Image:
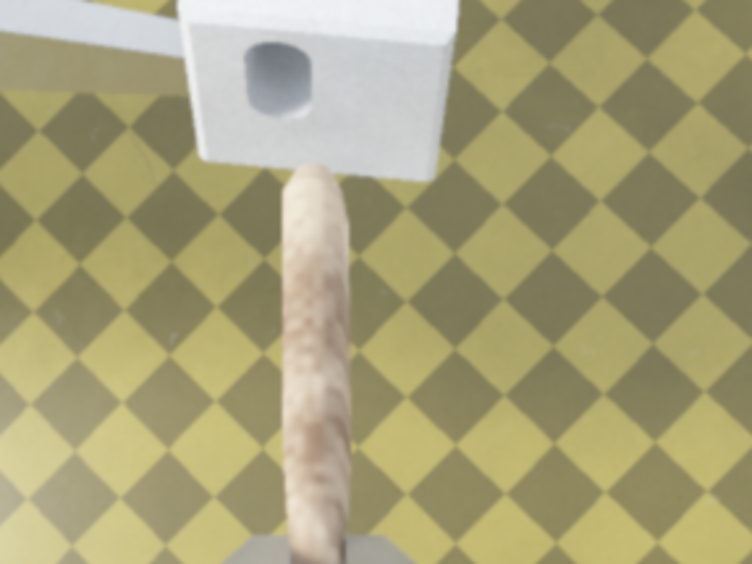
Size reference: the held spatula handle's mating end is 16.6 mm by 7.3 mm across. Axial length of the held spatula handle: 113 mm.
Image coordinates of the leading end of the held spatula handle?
(316, 182)
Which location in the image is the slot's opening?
(278, 81)
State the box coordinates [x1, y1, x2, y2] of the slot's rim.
[243, 41, 312, 118]
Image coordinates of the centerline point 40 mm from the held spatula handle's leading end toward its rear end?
(317, 476)
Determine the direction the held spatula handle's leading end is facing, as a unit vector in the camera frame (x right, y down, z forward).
[-0.02, -0.95, 0.32]
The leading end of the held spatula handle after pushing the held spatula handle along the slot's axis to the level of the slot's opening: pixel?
(324, 113)
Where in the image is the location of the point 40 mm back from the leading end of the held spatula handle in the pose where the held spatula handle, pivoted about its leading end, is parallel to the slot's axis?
(284, 475)
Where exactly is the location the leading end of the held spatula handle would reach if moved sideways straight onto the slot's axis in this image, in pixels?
(270, 152)
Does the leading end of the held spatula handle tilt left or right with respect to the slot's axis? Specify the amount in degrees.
left, 6°
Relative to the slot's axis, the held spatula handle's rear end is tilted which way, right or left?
right
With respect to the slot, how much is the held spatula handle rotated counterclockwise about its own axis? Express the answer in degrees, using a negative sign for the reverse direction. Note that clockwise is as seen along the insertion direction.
6
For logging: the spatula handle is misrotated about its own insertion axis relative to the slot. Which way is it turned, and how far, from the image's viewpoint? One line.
counterclockwise 6 degrees
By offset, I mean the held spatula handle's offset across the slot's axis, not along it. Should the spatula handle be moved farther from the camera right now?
No
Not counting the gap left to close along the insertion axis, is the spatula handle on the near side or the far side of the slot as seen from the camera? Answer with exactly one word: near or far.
far
